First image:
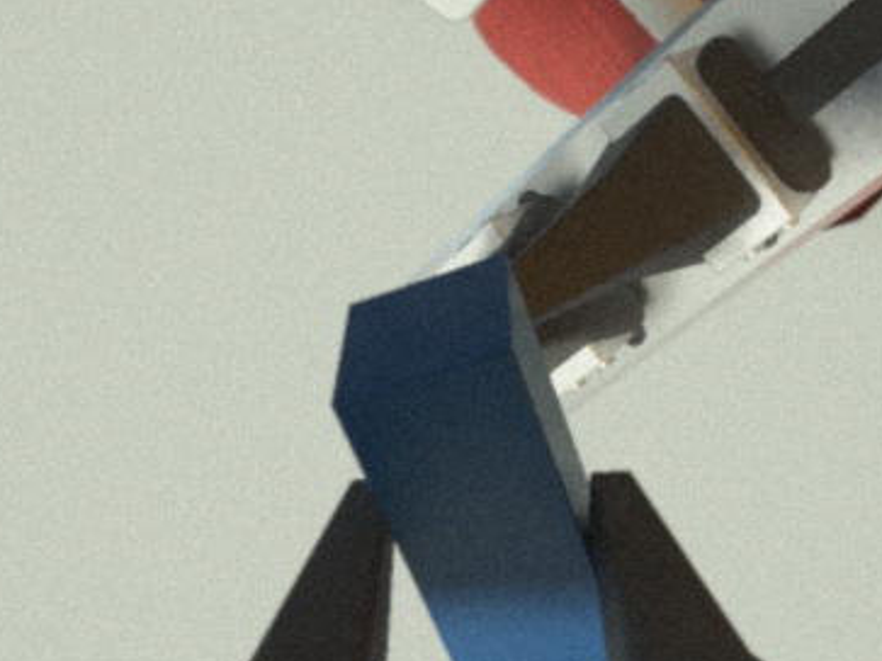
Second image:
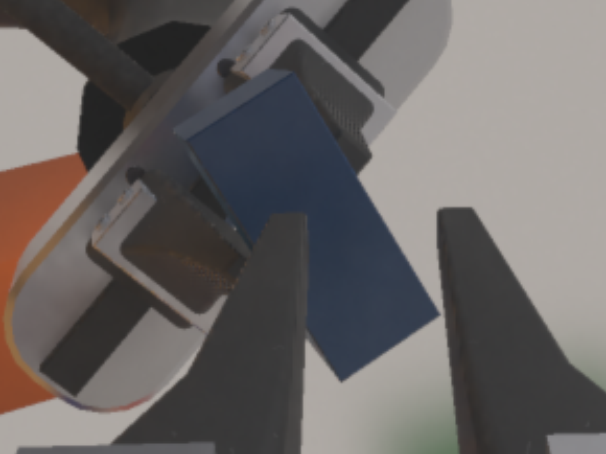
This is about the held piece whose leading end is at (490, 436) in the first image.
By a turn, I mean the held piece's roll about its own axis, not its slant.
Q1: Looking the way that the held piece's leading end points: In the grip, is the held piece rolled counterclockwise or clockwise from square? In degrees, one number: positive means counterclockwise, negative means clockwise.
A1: 17

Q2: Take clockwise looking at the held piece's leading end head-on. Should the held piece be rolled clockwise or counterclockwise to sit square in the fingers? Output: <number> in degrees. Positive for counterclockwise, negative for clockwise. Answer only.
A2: 17
